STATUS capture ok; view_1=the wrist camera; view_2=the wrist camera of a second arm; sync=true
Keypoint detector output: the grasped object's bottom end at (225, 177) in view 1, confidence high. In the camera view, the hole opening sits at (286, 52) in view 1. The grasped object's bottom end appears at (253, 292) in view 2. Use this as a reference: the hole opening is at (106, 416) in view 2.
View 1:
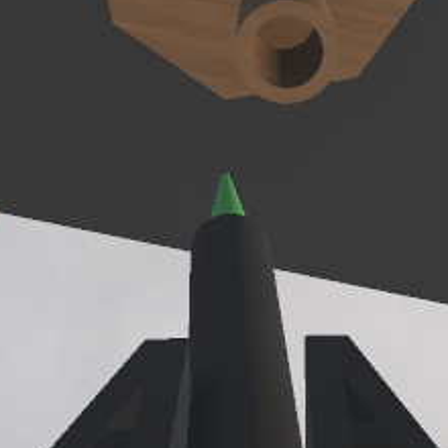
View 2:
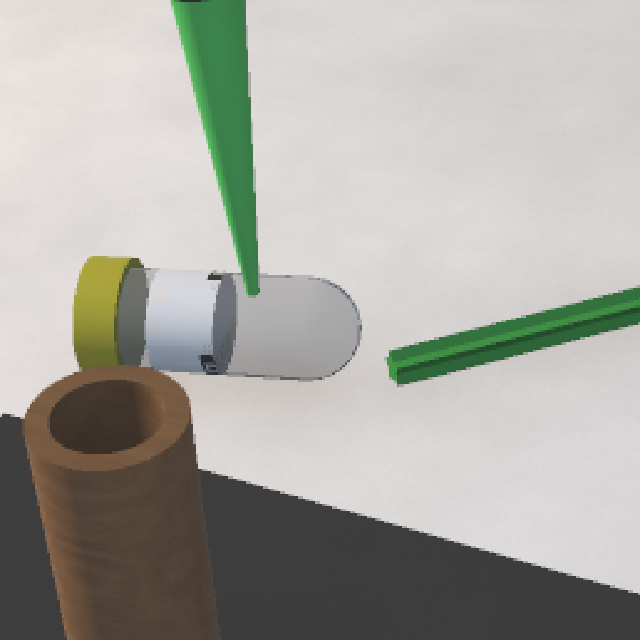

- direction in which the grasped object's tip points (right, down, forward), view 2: [0.16, 0.77, 0.62]
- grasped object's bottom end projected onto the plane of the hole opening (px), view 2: (254, 307)
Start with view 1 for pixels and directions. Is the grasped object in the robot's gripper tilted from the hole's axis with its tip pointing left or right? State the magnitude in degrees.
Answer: 3 degrees left
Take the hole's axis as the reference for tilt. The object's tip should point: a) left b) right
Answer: b
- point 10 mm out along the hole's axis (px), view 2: (93, 339)
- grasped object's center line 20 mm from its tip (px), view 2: (228, 133)
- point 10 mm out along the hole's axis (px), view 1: (287, 63)
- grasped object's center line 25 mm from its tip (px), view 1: (228, 223)
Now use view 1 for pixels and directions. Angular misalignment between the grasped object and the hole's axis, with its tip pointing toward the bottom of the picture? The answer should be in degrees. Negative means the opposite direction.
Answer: 0
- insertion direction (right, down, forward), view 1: [-0.03, -0.26, 0.97]
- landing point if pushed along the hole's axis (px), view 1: (225, 174)
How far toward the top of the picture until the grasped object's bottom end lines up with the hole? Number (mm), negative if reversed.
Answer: 21
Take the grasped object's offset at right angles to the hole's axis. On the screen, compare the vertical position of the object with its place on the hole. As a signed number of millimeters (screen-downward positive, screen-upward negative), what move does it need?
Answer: -21 mm
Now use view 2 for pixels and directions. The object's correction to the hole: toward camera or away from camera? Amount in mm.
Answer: Toward camera, 16 mm.
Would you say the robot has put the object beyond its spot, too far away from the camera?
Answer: Yes
